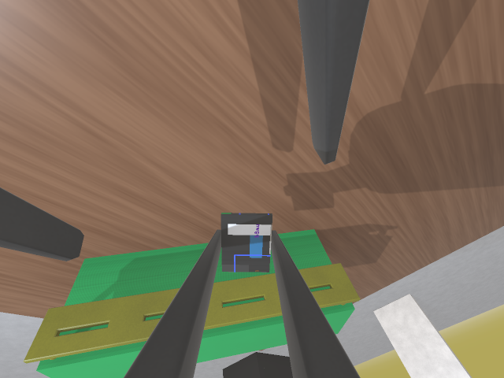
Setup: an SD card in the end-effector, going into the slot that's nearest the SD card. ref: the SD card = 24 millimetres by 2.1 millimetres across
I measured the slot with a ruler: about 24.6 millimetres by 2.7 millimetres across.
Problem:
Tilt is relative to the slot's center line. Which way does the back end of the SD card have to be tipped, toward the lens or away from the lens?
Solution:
Toward the lens
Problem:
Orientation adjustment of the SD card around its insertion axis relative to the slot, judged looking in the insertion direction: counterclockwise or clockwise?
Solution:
counterclockwise
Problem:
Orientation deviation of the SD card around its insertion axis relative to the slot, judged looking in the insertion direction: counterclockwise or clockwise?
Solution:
clockwise
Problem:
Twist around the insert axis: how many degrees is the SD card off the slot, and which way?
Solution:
10°, clockwise
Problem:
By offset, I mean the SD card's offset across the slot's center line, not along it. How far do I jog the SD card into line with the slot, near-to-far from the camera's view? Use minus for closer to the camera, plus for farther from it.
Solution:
-2 mm
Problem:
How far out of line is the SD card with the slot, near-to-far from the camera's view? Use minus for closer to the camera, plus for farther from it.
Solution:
+2 mm
